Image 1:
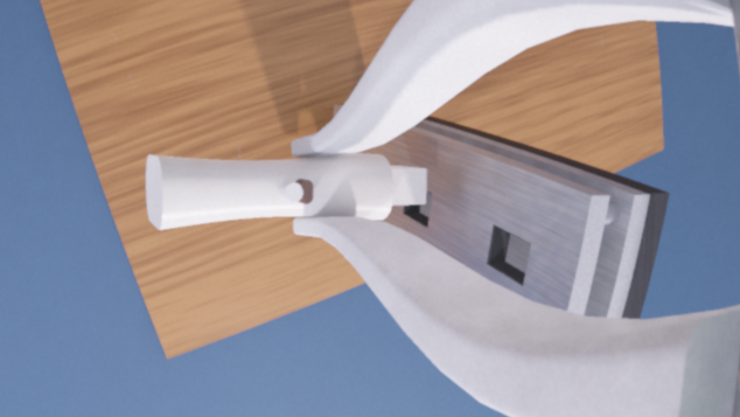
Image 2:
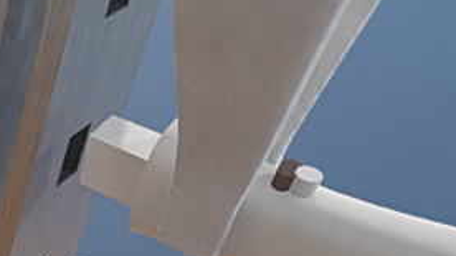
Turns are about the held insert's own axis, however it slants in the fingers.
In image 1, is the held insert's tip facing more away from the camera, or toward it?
Away
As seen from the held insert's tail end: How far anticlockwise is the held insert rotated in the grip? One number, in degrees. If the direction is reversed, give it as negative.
-6
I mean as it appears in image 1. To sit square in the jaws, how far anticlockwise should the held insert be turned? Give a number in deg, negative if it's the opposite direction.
6
